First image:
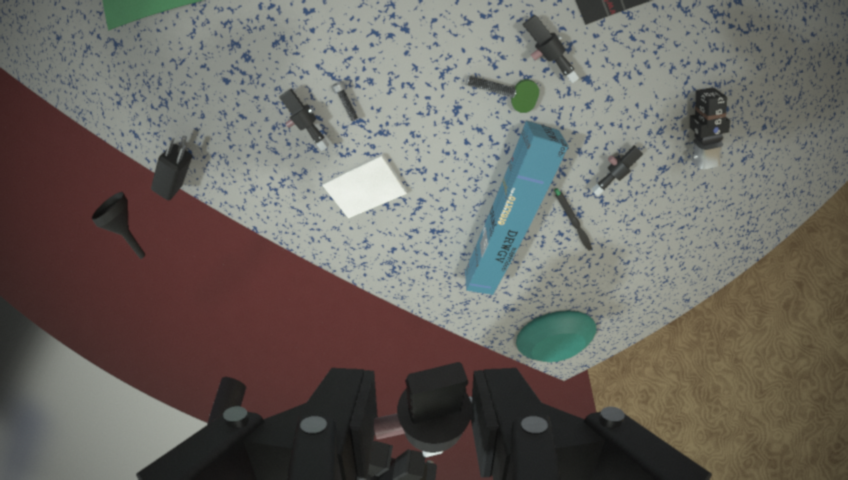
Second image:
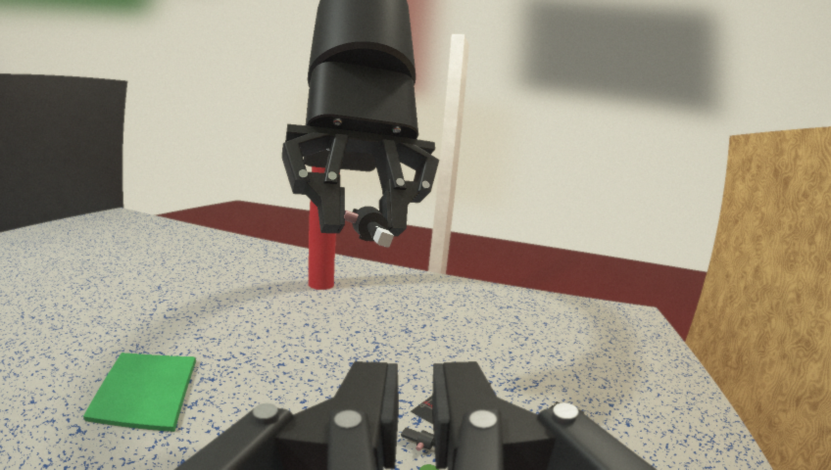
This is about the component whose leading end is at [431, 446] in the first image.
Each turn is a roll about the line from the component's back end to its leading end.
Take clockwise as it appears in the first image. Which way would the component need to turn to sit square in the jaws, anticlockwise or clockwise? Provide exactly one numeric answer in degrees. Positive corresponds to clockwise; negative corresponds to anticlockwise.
15
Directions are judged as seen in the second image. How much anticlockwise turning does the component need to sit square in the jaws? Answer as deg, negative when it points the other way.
15
